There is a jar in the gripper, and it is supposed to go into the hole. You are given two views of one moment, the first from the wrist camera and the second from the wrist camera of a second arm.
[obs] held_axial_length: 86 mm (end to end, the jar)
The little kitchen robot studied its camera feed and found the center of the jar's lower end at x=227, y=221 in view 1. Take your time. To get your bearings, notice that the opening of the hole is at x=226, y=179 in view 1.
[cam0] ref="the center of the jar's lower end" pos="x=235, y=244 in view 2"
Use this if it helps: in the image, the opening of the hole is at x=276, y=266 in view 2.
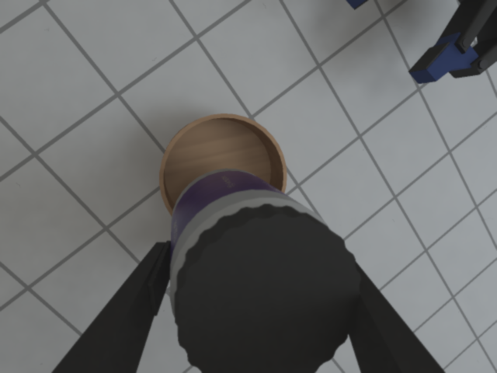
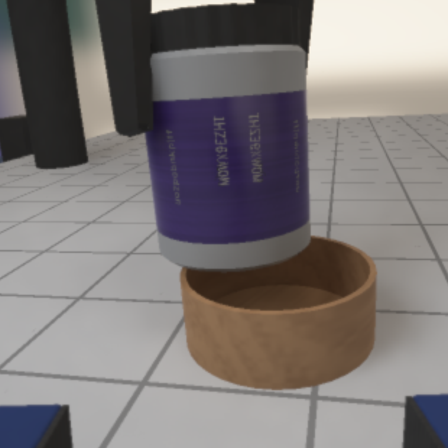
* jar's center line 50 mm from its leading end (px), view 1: x=247, y=258
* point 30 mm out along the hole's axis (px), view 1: x=237, y=189
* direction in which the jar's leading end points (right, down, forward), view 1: [-0.23, -0.19, 0.95]
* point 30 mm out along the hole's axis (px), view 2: x=273, y=188
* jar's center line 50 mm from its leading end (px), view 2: x=226, y=119
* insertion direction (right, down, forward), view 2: [0.06, 0.95, 0.30]
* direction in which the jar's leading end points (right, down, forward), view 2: [0.07, 0.96, 0.28]
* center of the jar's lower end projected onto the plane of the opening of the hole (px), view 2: x=235, y=251
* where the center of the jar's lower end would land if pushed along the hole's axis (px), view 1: x=226, y=220
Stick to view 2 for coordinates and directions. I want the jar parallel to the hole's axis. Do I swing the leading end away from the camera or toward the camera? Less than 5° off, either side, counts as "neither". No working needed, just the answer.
neither
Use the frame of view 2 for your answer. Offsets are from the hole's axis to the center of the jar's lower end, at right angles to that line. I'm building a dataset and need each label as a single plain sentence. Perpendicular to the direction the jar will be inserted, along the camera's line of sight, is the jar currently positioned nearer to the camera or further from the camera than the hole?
It is positioned further from the camera.
